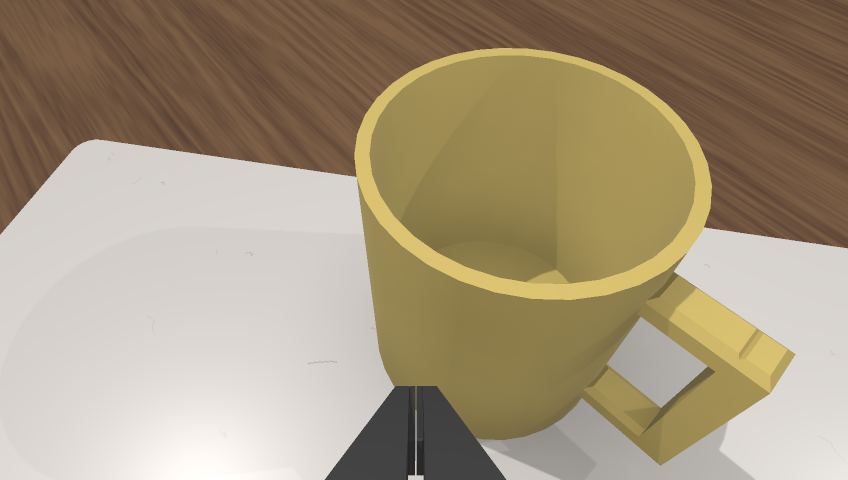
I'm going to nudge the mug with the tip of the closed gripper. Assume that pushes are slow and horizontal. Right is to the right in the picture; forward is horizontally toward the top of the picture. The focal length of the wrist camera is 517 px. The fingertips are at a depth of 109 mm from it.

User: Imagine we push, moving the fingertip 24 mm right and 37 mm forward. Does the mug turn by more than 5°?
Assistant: No.
